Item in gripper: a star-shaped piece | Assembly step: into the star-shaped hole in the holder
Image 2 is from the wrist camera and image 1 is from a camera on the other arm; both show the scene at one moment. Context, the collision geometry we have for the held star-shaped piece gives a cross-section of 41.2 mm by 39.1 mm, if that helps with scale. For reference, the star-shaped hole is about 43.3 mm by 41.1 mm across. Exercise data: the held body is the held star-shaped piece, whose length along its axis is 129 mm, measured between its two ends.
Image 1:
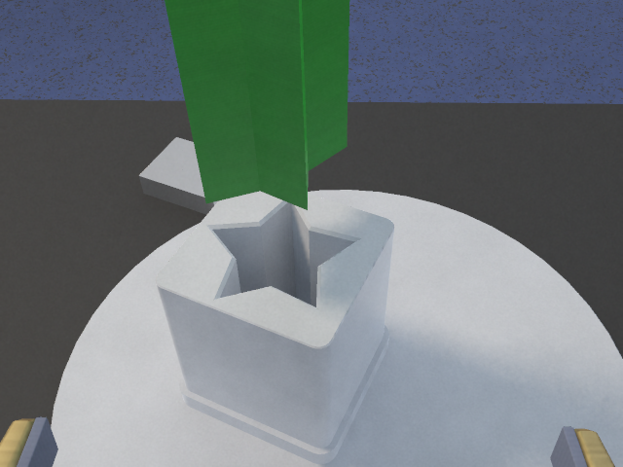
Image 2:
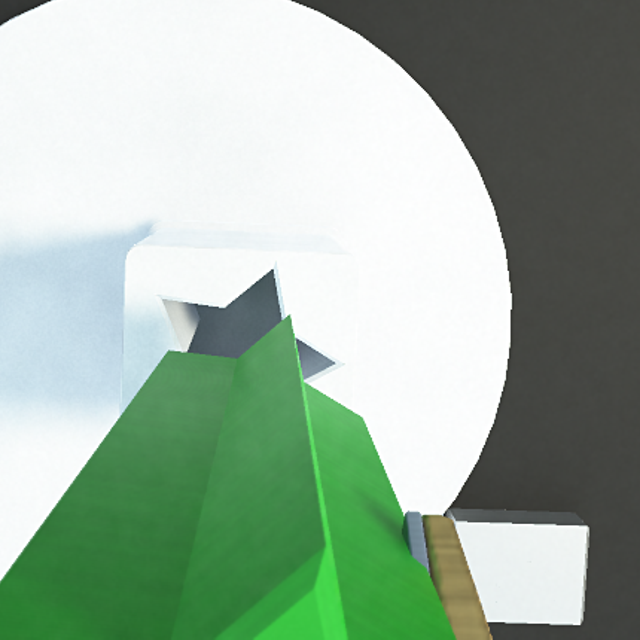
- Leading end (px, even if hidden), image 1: [267, 162]
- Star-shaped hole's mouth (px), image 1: [278, 250]
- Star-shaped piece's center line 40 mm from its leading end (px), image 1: [254, 29]
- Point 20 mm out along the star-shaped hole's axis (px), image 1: [274, 200]
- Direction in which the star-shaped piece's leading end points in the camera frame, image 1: [0.02, 0.66, 0.75]
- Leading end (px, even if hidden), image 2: [254, 413]
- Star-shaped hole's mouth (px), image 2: [238, 360]
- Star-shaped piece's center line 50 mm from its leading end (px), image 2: [248, 489]
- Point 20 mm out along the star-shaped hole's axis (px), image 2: [236, 380]
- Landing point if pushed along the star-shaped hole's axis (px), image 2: [256, 381]
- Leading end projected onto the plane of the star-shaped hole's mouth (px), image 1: [273, 235]

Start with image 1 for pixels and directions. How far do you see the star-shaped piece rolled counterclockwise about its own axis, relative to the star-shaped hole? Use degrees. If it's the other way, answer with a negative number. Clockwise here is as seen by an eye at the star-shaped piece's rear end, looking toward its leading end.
1

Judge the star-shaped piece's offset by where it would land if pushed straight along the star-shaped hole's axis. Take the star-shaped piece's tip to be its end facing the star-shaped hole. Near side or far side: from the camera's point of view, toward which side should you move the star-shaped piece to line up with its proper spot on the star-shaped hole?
Near side

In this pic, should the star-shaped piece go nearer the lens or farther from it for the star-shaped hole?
Nearer

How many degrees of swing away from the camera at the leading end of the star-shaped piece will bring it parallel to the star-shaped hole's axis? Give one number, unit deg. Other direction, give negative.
-3

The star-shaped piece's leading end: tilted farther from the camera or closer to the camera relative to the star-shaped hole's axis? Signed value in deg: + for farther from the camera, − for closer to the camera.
3

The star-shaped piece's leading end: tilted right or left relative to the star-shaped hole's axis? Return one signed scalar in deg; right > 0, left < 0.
1

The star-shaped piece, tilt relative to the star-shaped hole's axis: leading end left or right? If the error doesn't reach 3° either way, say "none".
none

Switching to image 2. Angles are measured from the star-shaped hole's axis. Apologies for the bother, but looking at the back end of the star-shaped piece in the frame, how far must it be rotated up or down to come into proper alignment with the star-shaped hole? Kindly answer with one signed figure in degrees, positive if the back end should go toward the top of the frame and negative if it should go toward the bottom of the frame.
-3°

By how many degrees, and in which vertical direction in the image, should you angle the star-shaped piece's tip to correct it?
3° up
